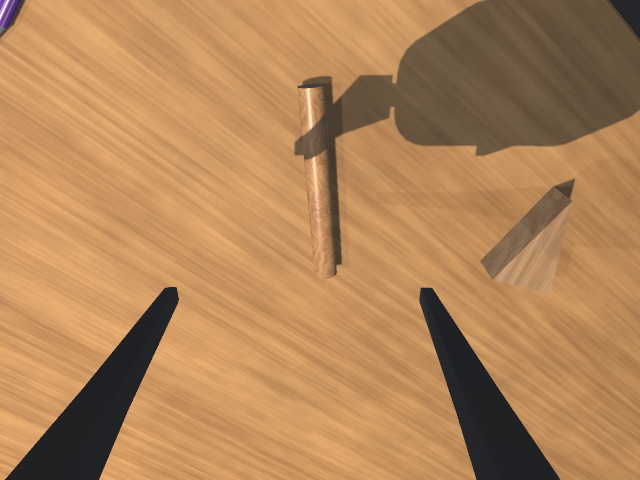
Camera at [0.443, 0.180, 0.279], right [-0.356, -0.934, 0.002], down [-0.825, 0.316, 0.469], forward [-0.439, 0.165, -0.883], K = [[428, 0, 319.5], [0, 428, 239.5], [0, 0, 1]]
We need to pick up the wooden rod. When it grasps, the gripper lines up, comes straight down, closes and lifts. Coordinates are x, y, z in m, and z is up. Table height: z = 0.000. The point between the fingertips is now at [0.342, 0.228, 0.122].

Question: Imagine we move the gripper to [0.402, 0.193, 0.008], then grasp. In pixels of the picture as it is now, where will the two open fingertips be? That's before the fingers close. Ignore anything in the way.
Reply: [233, 91] and [411, 91]

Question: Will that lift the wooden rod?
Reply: Yes

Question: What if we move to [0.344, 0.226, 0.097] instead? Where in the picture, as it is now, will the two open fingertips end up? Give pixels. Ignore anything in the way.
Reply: [194, 260] and [412, 261]

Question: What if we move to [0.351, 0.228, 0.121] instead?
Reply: [168, 278] and [415, 278]

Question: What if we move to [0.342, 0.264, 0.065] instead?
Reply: [151, 254] and [338, 254]

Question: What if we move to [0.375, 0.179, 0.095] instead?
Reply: [253, 169] and [494, 170]
